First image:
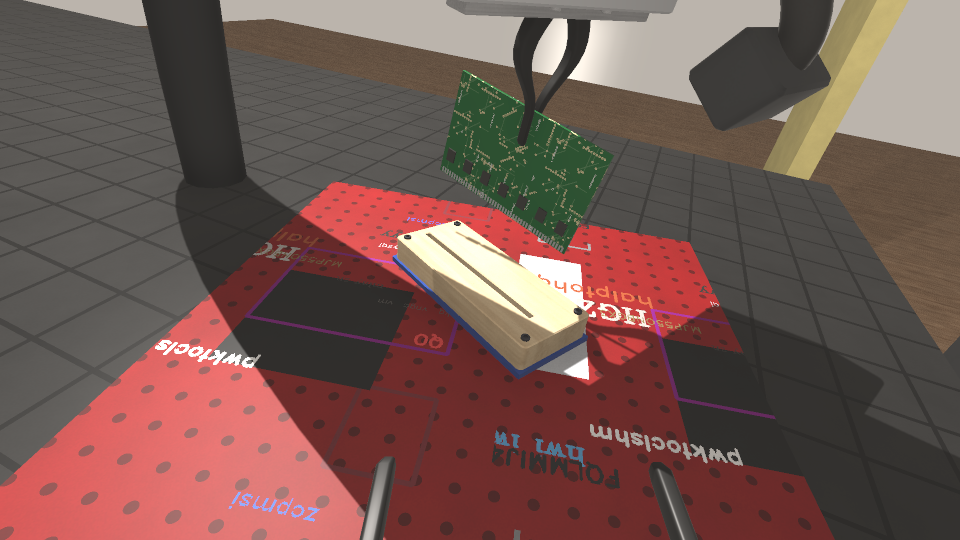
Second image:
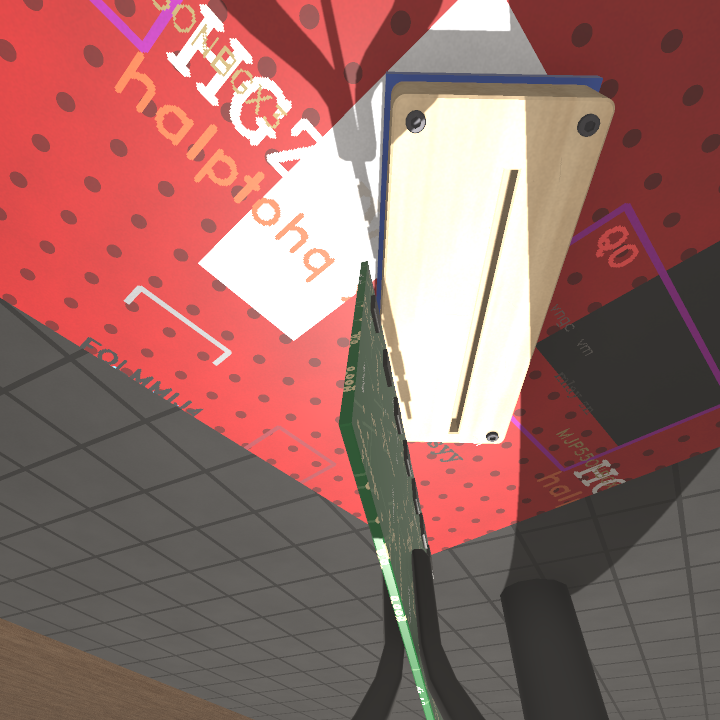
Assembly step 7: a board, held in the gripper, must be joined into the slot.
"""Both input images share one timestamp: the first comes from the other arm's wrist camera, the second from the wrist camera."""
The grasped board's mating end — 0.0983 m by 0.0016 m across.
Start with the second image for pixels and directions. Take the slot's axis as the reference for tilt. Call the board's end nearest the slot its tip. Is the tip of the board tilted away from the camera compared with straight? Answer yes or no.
yes
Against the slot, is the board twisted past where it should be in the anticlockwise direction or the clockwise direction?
anticlockwise
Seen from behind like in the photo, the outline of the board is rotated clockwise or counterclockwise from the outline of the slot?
counterclockwise
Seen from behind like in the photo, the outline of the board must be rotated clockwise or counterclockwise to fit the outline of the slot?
clockwise
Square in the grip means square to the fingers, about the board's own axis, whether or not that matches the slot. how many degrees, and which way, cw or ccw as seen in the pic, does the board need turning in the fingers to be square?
13° cw
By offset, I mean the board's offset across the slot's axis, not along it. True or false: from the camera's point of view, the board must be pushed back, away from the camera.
False
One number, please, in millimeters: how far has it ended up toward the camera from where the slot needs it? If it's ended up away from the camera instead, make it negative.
-6.0 mm
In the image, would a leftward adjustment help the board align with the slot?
No
